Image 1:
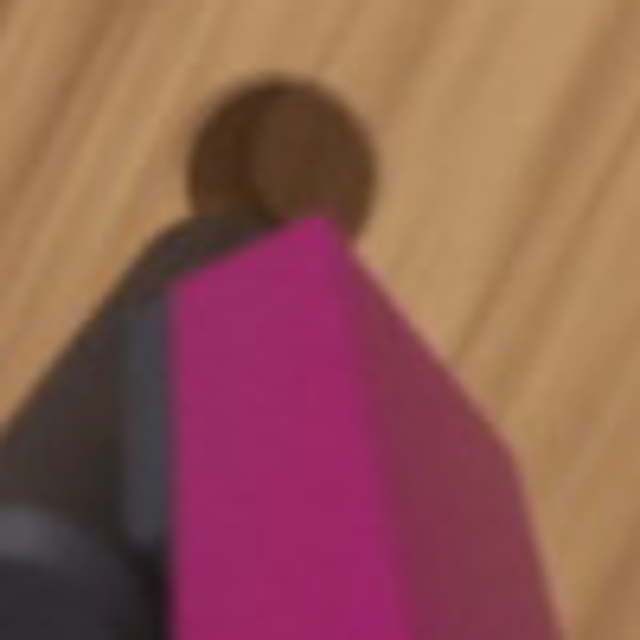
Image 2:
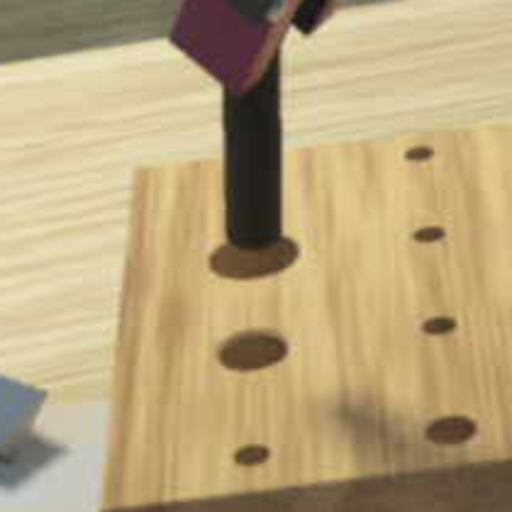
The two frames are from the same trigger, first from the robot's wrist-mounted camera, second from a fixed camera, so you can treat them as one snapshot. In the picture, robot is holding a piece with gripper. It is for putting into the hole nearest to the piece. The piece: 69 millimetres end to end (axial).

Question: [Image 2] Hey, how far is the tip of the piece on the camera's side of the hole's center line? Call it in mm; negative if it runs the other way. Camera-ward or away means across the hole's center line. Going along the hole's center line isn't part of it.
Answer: 3.8
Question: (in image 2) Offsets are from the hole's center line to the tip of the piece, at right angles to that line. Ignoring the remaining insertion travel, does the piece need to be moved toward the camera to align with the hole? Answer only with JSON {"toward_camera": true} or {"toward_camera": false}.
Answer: {"toward_camera": false}
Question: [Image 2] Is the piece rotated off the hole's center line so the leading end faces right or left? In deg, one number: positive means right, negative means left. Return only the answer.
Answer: -8
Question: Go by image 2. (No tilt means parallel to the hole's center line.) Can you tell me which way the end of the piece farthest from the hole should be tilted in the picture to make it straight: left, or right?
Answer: Left
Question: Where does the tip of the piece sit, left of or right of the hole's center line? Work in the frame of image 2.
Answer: Right
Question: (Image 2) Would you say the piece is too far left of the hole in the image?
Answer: No
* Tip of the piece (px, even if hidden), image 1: (217, 298)
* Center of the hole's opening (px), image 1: (276, 183)
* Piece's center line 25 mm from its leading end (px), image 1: (163, 391)
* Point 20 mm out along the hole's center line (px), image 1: (213, 209)
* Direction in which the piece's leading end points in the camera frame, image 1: [0.15, -0.12, 0.98]
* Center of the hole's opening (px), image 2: (253, 349)
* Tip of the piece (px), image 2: (253, 240)
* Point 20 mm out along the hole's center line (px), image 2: (238, 268)
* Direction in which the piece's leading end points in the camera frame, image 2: [-0.04, 0.87, 0.50]
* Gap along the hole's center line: 28.0 mm
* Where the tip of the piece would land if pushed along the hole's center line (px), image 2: (273, 355)
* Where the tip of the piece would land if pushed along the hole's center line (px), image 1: (305, 248)
